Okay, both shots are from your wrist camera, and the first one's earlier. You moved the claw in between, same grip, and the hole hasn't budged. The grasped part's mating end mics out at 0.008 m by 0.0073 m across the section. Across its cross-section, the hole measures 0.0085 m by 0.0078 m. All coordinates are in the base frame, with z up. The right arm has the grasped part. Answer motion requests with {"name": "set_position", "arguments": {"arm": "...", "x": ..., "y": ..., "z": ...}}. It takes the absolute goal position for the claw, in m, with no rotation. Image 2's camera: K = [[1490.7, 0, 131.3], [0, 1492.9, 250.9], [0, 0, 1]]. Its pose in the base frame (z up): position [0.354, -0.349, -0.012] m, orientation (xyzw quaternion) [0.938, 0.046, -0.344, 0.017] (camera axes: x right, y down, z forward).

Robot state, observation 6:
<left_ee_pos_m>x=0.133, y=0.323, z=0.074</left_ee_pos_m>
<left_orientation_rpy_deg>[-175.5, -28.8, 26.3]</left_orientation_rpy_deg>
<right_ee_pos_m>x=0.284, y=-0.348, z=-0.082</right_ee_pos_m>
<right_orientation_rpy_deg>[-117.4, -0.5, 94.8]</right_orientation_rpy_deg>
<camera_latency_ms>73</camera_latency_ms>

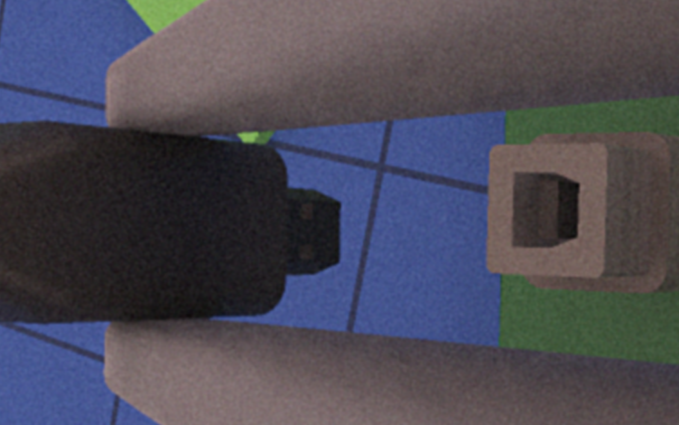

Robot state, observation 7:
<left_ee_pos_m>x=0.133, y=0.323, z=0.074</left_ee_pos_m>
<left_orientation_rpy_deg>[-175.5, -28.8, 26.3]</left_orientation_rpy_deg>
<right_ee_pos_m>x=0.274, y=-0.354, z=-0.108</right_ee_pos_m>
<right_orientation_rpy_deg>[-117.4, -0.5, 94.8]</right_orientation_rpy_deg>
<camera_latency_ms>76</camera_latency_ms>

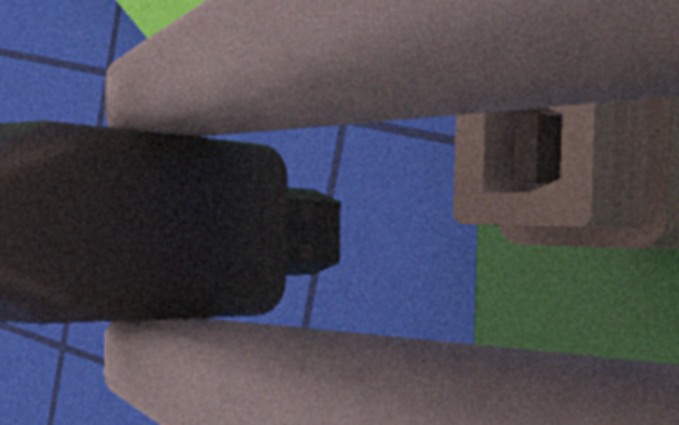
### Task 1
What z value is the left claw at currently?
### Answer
0.074 m
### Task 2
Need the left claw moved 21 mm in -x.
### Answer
{"name": "set_position", "arguments": {"arm": "left", "x": 0.112, "y": 0.323, "z": 0.074}}
